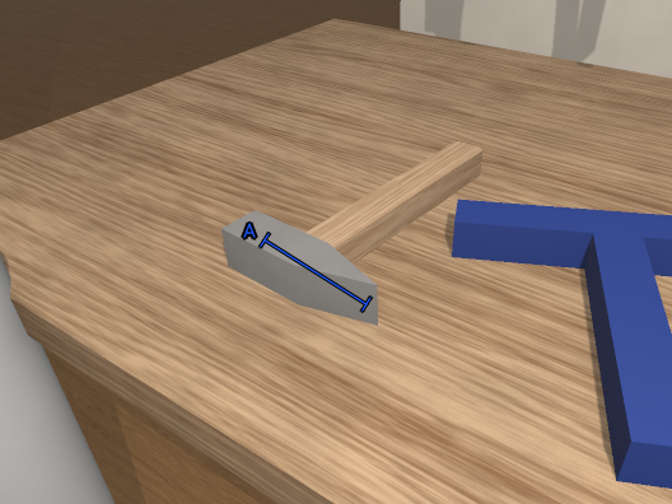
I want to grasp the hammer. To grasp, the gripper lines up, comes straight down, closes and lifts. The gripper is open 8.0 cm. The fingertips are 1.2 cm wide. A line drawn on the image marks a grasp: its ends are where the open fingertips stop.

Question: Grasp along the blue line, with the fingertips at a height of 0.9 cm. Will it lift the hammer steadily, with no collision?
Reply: No.
